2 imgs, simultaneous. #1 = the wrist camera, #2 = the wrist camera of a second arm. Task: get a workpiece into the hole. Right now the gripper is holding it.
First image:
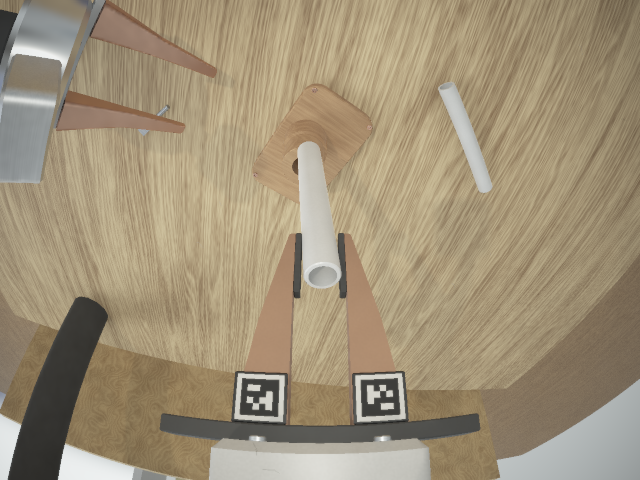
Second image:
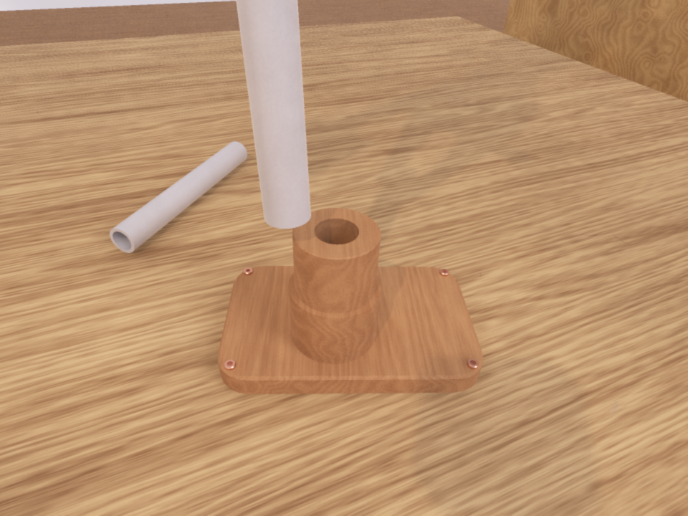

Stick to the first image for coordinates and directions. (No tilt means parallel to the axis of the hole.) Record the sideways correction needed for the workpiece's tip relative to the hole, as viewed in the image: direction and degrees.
Right, 4°

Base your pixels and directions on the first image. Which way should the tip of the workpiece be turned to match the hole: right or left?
Right

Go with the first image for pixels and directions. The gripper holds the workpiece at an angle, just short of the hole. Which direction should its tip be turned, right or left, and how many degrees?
Right, 4 degrees

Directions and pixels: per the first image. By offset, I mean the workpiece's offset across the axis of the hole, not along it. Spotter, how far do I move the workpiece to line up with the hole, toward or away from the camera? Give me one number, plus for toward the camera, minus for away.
-15.6 mm

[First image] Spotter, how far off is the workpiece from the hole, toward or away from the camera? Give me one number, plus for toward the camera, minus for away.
+15.6 mm

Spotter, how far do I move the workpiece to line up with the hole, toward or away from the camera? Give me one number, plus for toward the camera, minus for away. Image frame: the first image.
-15.6 mm

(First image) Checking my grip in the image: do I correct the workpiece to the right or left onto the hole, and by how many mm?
Left, 2.9 mm

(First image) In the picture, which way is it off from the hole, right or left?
right
